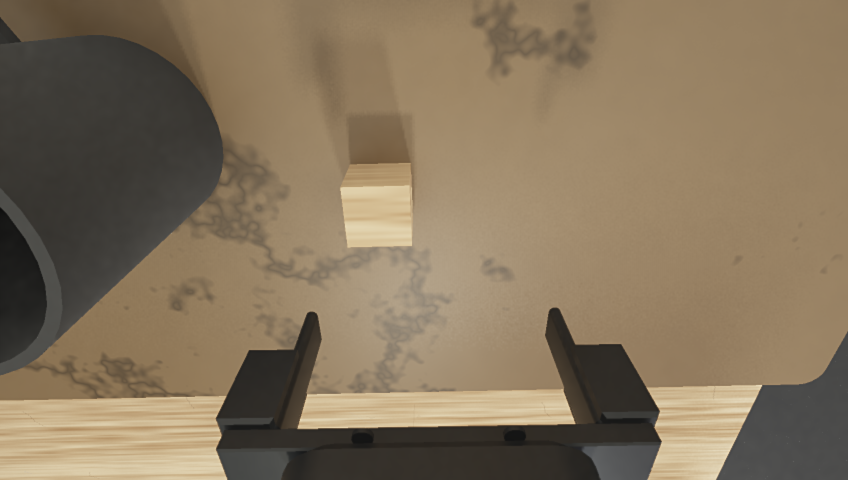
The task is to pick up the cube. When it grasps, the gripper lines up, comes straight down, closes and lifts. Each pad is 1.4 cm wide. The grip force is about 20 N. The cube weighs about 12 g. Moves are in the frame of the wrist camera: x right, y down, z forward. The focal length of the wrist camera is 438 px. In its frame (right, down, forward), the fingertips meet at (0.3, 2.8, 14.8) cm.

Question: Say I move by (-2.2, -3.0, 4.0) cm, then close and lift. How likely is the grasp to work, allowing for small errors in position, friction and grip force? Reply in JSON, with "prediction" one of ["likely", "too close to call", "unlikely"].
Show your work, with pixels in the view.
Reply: Open fingertips: (291, 238) and (468, 235)
Their height above the table: 2.1 cm
Way in: clear.
The fingers overlap it by 0.6 cm from their tips.
Width at the pads: 2.6 cm
Once gripped, the pads press on it head-on.
Weight: about 12 g
Center of mass: (380, 203), 1.1 cm horizontally from the middle of where it's gripped
The pads can hold that.
Answer: {"prediction": "likely"}

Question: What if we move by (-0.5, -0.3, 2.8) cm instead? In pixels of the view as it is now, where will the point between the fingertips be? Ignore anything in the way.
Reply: (420, 302)

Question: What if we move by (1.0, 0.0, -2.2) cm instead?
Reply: (468, 337)

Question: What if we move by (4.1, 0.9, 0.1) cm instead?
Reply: (553, 350)

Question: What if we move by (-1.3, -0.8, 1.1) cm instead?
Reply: (395, 296)

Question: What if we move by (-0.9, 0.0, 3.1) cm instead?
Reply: (409, 309)

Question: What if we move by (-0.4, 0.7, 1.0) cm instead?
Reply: (422, 337)

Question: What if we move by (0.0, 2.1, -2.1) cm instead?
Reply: (434, 410)

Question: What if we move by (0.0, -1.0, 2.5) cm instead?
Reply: (431, 286)
